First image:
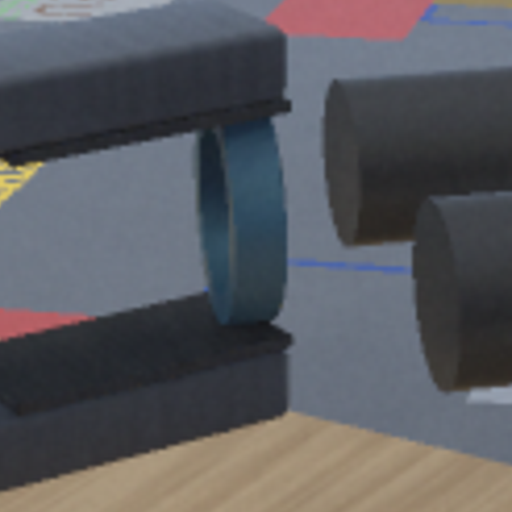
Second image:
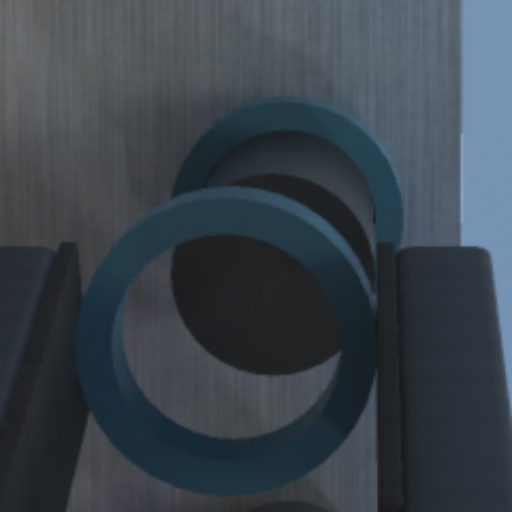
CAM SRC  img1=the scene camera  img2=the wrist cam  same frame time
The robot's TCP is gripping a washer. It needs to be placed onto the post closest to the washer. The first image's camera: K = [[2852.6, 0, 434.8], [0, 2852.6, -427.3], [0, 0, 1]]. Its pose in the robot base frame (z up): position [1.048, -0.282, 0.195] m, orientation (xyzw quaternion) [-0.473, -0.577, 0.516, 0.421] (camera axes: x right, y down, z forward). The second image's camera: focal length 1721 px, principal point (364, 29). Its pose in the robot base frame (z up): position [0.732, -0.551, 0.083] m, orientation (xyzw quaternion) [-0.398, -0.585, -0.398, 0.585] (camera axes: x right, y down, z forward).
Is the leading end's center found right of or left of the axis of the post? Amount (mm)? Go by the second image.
Left, 3.6 mm
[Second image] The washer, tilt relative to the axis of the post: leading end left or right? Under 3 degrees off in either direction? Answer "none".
none
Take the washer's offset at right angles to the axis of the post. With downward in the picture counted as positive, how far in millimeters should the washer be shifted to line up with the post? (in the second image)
-3.2 mm
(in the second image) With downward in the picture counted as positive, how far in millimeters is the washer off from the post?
+3.2 mm
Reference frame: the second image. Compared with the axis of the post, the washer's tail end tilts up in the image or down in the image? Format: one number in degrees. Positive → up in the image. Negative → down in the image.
0.0
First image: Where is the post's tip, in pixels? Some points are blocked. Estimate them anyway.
(340, 163)
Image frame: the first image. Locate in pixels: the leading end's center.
(265, 203)
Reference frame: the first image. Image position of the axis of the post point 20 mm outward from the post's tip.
(192, 175)
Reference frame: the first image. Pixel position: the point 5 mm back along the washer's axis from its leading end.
(227, 207)
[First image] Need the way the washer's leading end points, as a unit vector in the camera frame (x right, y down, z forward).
[0.97, -0.04, 0.25]
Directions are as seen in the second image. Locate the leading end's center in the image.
(232, 330)
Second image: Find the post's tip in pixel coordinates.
(273, 275)
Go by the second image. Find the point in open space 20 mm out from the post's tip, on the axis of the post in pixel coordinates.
(261, 321)
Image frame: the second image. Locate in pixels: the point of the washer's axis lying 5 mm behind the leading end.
(227, 343)
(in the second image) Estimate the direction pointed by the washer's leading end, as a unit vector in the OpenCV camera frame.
[0.01, -0.08, 1.00]
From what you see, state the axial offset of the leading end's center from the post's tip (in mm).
10.9 mm
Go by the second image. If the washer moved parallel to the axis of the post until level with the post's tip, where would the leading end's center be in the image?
(240, 304)
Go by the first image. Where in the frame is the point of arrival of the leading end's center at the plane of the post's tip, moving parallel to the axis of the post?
(346, 196)
